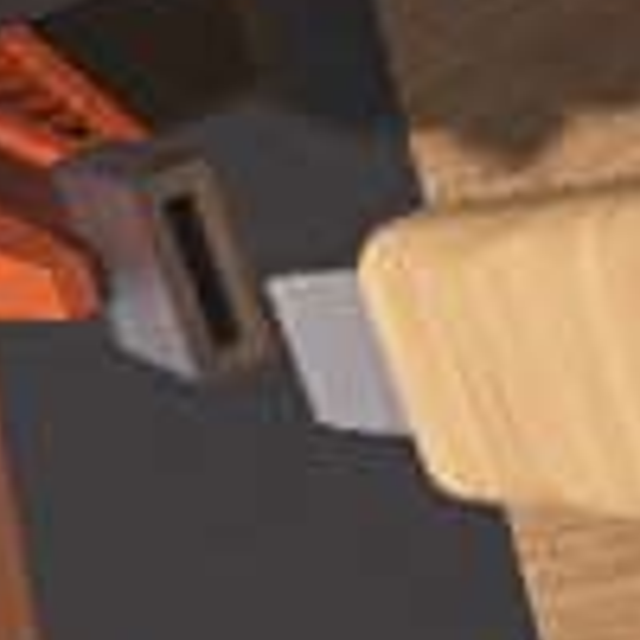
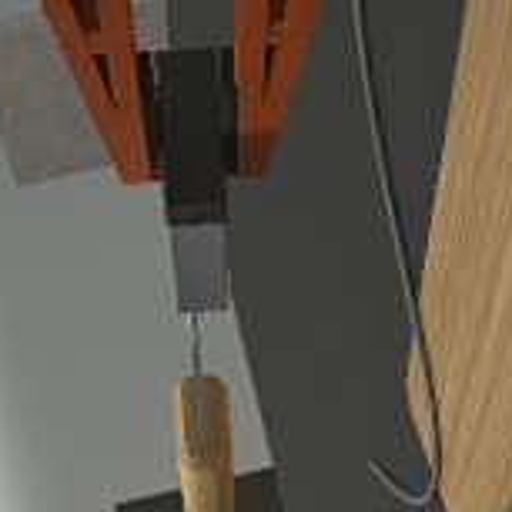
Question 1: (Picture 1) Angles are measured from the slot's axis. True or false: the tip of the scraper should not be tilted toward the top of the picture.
False
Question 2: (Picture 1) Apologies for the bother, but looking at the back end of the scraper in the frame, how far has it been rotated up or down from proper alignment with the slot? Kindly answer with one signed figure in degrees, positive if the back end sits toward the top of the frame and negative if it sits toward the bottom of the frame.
+7°
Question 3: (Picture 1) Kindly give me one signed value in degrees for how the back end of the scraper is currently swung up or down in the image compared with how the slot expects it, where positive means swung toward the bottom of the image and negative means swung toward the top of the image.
-7°
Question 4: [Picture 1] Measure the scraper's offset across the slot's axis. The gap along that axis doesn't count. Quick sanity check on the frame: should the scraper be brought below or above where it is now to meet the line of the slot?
Above
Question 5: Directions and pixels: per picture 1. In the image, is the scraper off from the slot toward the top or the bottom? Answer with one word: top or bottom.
bottom
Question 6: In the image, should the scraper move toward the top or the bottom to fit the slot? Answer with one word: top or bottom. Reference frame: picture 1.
top
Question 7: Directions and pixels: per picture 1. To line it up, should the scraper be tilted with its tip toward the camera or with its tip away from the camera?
Tilt it 6° with its tip toward the camera.
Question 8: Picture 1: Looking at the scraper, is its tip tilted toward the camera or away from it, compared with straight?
away
